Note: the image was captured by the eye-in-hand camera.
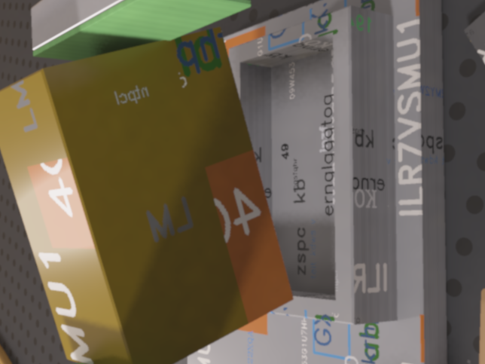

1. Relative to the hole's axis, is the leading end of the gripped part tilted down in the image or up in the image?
Up

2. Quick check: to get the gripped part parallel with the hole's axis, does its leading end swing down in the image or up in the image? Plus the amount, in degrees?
Down, 19 degrees

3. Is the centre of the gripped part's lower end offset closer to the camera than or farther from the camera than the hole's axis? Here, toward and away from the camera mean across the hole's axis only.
Closer

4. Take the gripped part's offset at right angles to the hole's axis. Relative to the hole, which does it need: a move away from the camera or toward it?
away

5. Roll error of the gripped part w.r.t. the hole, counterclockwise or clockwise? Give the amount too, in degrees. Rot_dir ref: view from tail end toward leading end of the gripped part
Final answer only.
0 degrees

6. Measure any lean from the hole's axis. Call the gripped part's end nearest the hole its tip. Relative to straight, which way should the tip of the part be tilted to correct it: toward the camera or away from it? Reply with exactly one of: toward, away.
toward

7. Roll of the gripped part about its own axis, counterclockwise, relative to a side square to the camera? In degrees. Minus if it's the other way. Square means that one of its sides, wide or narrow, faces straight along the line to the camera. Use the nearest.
-8
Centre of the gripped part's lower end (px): [215, 172]
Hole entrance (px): [283, 171]
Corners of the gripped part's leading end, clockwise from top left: [144, 58], [221, 26], [294, 298], [210, 290]
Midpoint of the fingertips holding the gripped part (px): [78, 210]
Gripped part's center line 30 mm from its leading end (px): [98, 215]
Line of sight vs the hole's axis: 47 degrees
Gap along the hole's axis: 26.9 mm
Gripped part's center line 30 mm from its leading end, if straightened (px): [91, 164]
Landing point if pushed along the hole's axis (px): [306, 177]
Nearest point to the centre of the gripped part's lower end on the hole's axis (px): [194, 165]
